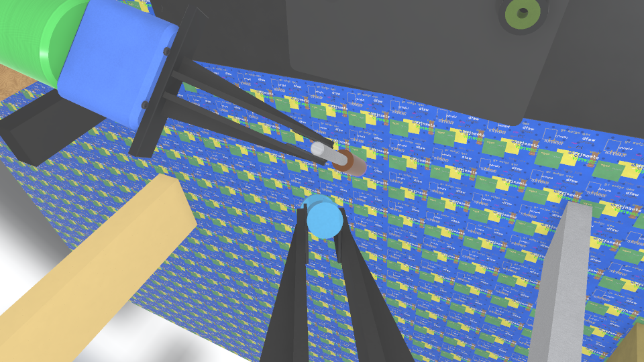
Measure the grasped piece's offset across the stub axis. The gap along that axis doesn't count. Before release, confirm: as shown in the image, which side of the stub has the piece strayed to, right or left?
Right
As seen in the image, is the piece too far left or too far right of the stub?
Too far right
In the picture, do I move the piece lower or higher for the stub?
Move it higher in the picture.
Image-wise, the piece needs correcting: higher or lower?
Higher
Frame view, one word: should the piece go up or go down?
up
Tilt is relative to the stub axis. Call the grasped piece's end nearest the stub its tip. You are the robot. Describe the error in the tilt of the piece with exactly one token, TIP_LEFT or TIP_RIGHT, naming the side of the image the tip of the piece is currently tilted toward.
TIP_LEFT
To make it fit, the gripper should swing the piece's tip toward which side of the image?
Right
